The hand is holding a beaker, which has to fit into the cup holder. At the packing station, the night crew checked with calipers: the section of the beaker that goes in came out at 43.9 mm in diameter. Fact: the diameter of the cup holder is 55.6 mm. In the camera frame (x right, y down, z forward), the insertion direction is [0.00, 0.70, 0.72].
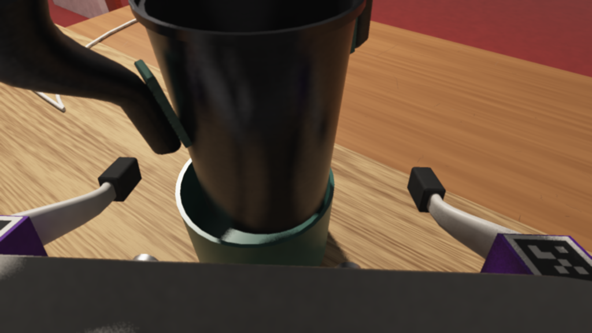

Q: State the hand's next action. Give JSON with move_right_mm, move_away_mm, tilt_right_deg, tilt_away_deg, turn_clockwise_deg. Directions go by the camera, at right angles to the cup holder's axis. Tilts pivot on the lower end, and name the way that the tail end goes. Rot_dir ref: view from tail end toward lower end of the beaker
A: {"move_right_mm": -3.4, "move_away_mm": 4.2, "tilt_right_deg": 0, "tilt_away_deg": 0, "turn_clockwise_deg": 0}
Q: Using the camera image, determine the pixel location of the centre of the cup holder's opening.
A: (256,179)
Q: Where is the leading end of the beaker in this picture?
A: (265,182)
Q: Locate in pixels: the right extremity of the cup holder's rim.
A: (328,172)
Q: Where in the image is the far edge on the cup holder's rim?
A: (252,132)
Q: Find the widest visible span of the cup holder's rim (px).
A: 151
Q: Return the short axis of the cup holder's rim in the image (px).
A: 111
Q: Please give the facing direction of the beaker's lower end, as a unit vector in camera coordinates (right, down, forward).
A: [0.00, 0.70, 0.72]
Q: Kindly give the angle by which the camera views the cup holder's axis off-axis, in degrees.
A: 43
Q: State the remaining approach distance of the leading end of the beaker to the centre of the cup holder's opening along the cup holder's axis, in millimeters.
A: 2.1 mm
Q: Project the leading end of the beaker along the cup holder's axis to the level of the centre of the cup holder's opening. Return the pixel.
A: (266,186)
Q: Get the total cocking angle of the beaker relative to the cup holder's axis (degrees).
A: 0
